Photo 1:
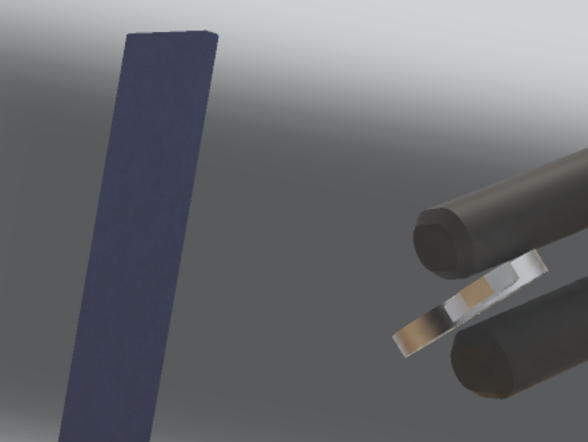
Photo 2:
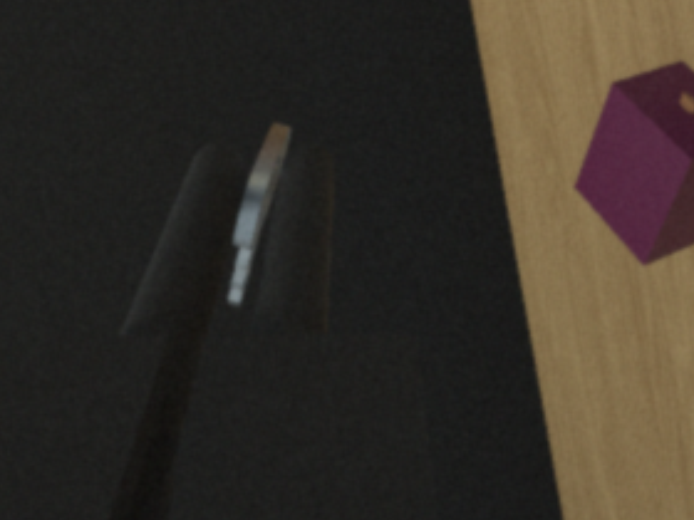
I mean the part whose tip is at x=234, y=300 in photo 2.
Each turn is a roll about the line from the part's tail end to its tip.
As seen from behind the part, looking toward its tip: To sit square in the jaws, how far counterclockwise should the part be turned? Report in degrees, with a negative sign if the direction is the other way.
+13
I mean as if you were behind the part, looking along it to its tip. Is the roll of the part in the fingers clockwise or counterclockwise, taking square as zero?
Clockwise
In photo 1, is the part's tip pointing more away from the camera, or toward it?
Toward
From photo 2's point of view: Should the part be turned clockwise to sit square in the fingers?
No
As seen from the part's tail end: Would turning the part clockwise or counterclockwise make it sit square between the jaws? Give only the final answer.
Counterclockwise
